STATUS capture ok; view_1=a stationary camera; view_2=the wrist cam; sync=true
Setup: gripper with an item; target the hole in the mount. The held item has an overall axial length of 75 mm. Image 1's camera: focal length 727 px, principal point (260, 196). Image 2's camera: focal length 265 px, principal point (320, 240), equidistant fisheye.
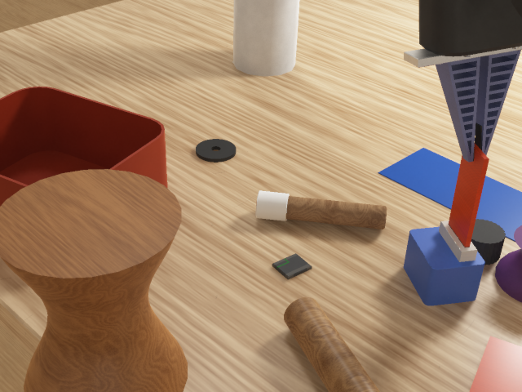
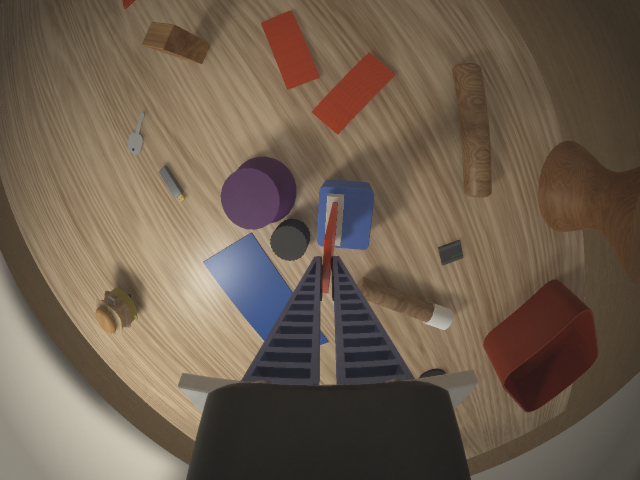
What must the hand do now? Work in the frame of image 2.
It's lined up and straight, so guide it straight in.
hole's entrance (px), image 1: (458, 235)
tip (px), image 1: (458, 235)
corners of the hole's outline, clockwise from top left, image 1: (447, 223), (452, 223), (469, 247), (464, 247)
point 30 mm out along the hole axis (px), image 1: (465, 202)
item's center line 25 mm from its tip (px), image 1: (464, 207)
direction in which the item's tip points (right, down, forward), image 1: [-0.02, 0.84, 0.55]
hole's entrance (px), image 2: (334, 221)
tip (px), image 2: (334, 221)
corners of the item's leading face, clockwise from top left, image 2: (332, 202), (337, 202), (335, 240), (330, 240)
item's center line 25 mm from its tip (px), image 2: (332, 232)
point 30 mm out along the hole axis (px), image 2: (331, 235)
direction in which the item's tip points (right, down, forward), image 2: [0.10, -0.37, 0.92]
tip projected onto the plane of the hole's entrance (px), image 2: (334, 221)
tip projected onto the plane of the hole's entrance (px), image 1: (458, 235)
